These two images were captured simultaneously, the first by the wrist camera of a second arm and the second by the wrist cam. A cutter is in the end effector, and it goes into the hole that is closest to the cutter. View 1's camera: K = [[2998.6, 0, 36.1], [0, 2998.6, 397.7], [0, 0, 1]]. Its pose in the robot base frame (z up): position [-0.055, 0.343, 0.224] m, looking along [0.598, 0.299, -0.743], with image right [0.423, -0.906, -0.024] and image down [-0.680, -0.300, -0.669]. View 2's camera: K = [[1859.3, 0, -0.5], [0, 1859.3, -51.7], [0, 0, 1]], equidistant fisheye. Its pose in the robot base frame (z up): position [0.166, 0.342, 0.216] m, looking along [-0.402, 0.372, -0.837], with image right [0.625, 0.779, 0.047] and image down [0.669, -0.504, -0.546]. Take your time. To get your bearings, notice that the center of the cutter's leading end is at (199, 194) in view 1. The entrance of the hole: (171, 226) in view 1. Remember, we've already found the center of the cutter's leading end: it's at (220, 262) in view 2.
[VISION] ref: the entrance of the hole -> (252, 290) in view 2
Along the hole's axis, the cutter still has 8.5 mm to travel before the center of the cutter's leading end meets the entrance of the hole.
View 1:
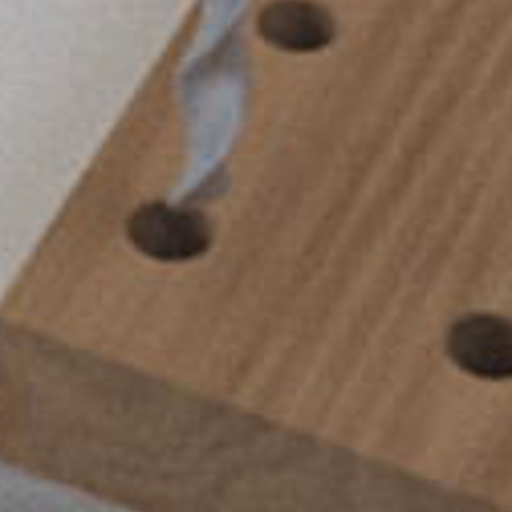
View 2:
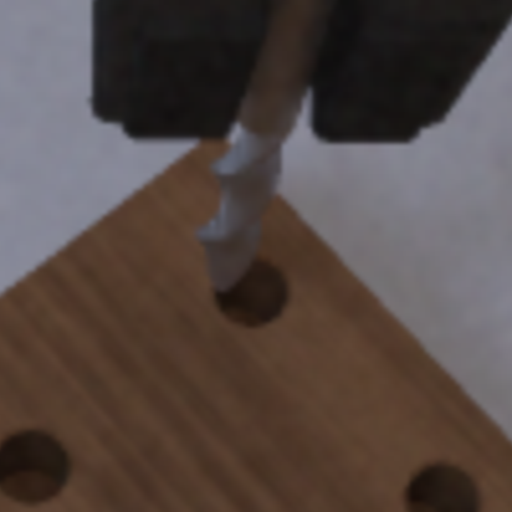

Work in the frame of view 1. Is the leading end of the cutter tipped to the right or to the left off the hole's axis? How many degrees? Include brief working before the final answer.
Leading end at (199, 194)
20 mm back along its center line: (218, 30)
If it were straight, that would be at (218, 30)
The difference has a component of 0.0 px to the right
At about 11.79 px/mm, that's 0.0 / 11.79 = 0.0 mm
Its back end leans asin(0.0 / 20) = 0° that way
Answer: 0°
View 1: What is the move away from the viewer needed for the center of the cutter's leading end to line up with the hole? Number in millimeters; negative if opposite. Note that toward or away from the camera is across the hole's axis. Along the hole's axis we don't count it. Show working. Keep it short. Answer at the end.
View 1: leading end at (199, 194), hole at (171, 226)
View 2: leading end at (220, 262), hole at (252, 290)
Let g be the gap along the axis, d the offset away from view 1's camera, and s the offset to the right in view 1
s ≈ 2.3 mm
In view 1 it looks 3.2 mm out along the axis: 0.69 g + 0.72 d = 3.2
In view 2 it looks -4.2 mm across the axis (right is positive): 0.98 d - 0.21 s = -4.2
Solving: g = 8.6 mm, d = -3.8 mm
Answer: 3.8
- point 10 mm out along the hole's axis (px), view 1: (179, 150)
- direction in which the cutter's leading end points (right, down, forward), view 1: [-0.04, 0.65, 0.76]
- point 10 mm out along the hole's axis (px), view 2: (262, 258)
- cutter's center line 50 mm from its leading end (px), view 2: (279, 45)
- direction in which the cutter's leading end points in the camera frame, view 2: [0.01, 0.51, 0.86]
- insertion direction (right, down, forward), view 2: [0.01, 0.51, 0.86]
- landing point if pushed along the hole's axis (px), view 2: (212, 290)
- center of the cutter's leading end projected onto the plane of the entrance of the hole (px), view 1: (192, 258)
